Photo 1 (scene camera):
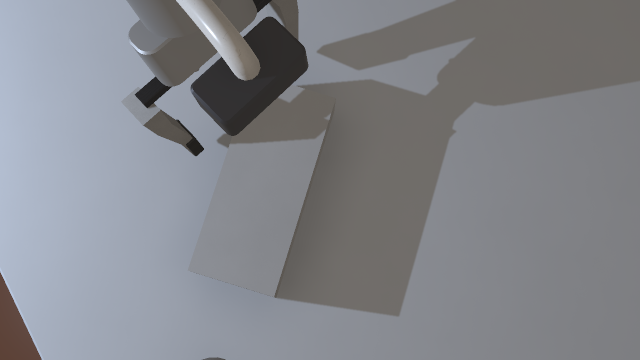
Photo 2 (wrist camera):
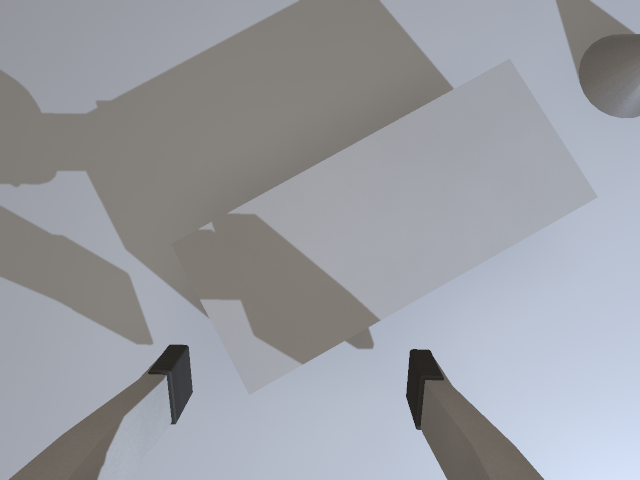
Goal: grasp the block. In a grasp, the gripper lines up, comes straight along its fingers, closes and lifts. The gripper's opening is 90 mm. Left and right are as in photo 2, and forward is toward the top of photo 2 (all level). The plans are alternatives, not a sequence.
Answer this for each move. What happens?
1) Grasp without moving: It slips out as the fingers close.
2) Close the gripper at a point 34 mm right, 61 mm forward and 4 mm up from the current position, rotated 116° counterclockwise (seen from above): It's held firmly, and lifts cleanly.
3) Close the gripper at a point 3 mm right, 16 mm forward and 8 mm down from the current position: It slips out as the fingers close.
